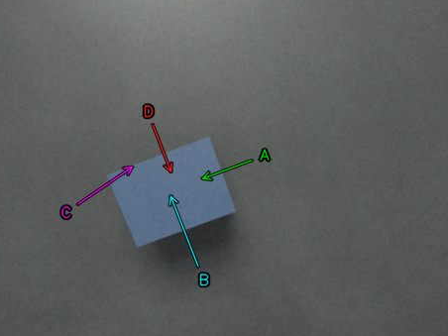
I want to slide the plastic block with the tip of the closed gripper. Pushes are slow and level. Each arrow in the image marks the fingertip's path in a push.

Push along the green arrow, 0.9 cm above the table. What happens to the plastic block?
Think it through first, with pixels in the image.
The push goes from (251, 160) to (202, 178).
In the image, it goes mostly left.
The center of mass is at (176, 189).
The push's line passes through the center of mass.
Pushing left, through the center of mass, slides it with almost no turn.
Answer: It slides along with almost no turn.
